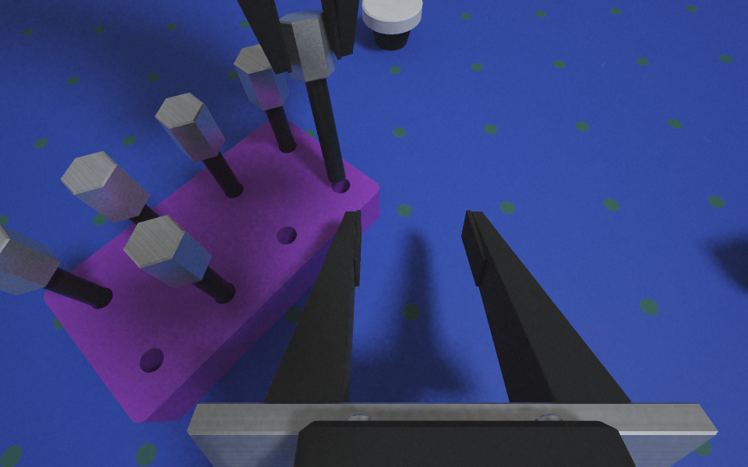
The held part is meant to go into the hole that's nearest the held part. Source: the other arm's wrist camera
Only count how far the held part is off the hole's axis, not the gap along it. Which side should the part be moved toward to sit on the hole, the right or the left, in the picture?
right

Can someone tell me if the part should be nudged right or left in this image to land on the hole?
It should be nudged right.

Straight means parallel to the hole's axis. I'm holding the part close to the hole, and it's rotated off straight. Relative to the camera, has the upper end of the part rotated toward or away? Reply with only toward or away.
away
